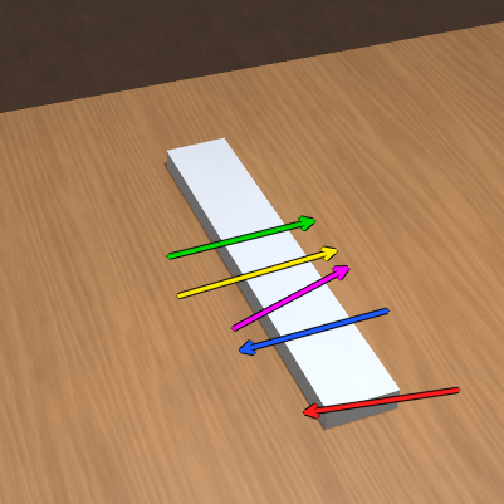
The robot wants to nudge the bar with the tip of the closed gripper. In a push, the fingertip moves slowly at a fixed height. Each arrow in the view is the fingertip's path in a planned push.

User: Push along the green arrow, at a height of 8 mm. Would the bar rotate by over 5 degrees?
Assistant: Yes.
